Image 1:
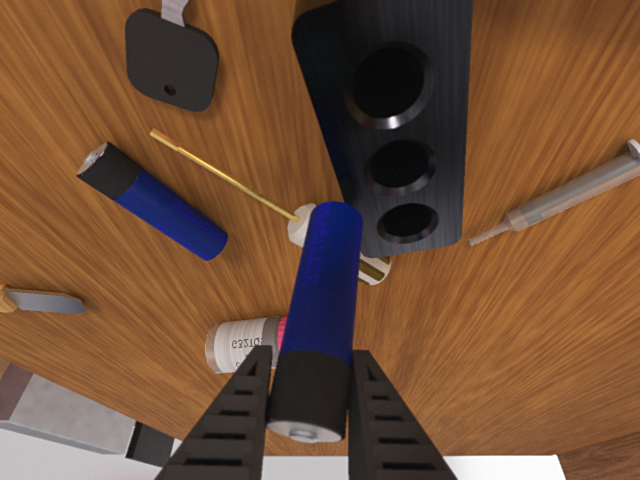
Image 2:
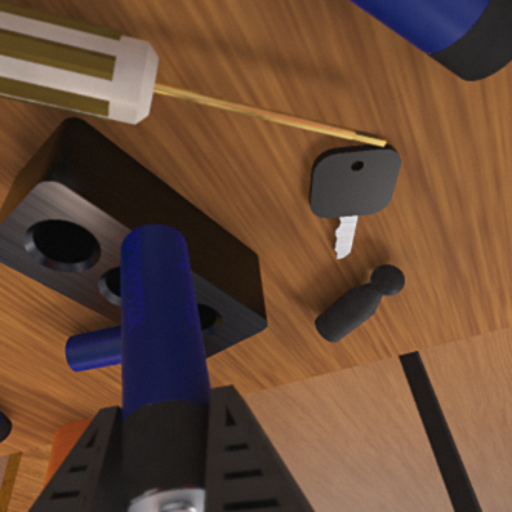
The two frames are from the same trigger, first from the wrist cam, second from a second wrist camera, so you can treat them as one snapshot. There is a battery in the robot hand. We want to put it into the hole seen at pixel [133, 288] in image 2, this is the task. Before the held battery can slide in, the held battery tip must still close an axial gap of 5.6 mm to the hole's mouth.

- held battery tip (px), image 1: [336, 220]
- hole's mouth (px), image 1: [399, 169]
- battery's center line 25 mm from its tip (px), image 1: [327, 280]
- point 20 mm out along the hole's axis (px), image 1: [410, 216]
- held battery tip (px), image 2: [153, 248]
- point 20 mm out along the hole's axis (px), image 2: [126, 340]
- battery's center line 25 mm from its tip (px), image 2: [160, 320]
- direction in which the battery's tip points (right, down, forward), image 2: [-0.11, -0.69, 0.71]
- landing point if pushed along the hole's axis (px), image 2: [155, 234]
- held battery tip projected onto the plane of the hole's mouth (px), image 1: [335, 208]
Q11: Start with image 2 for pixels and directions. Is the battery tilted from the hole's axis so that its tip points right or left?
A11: left
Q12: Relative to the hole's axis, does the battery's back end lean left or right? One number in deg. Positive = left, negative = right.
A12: -7
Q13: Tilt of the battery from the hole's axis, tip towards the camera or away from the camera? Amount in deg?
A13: 4° away
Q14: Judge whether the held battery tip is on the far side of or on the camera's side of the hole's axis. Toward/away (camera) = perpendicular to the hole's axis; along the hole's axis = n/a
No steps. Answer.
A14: camera's side
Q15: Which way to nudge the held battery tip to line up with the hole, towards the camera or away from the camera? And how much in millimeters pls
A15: 25.4 mm away
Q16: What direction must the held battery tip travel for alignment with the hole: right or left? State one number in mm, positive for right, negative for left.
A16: -4.9
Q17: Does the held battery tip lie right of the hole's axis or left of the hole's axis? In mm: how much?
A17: 4.9 mm right
